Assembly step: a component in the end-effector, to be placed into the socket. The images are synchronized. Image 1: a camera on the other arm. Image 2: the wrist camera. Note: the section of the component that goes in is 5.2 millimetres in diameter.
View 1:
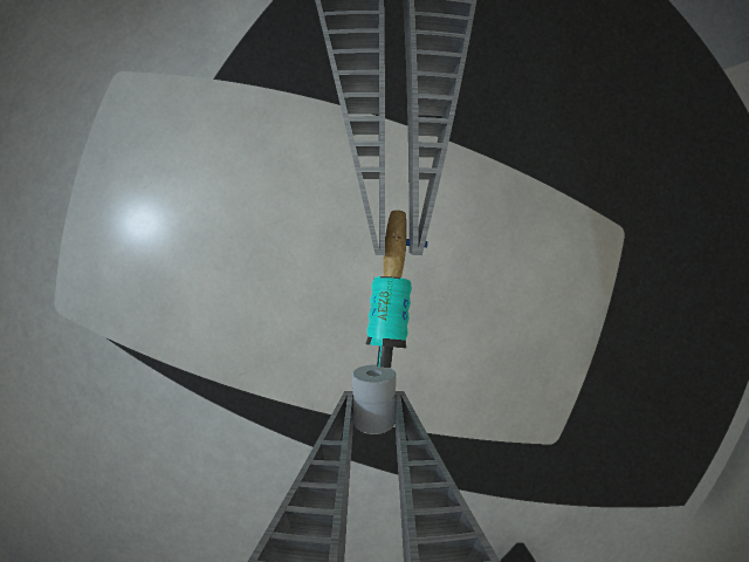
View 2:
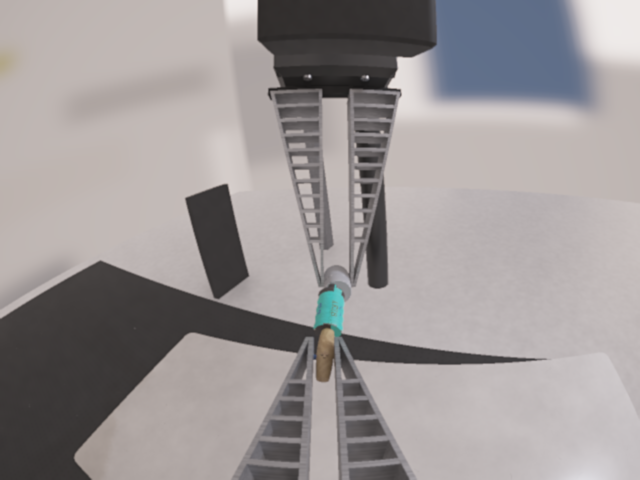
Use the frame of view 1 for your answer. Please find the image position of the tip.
(383, 366)
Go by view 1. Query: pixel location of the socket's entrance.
(374, 373)
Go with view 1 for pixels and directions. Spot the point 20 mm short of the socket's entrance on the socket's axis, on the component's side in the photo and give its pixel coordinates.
(374, 323)
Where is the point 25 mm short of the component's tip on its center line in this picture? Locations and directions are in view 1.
(390, 298)
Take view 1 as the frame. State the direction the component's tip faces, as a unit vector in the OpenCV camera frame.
[-0.10, 0.98, -0.18]
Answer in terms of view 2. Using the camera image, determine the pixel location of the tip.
(332, 286)
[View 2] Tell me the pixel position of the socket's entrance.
(337, 292)
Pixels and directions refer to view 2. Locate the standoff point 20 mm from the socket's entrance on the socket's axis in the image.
(339, 310)
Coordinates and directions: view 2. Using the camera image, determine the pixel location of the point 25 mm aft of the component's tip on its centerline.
(328, 321)
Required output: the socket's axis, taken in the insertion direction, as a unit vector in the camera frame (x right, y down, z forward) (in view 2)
[0.01, -0.32, 0.95]
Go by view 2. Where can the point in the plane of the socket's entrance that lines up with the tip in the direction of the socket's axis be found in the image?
(332, 281)
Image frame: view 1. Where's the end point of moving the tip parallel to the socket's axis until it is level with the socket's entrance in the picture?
(383, 381)
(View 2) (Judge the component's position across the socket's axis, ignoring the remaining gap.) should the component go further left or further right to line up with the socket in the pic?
further right
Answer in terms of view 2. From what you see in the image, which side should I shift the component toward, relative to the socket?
The right
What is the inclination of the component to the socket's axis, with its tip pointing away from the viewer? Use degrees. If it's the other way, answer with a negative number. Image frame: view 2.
-19.0
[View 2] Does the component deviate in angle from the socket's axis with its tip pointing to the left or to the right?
Right
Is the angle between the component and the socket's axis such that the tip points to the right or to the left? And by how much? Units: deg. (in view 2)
7.3 deg right
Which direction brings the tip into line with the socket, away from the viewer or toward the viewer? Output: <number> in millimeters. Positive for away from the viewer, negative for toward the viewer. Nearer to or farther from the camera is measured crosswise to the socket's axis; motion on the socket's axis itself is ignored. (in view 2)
8
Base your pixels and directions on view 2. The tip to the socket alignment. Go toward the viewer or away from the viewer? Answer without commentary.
Away
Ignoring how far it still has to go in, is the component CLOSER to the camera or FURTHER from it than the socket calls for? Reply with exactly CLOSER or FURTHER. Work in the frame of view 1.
CLOSER
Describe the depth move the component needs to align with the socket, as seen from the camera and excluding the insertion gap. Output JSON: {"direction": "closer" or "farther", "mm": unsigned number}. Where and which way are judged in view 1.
{"direction": "farther", "mm": 8}
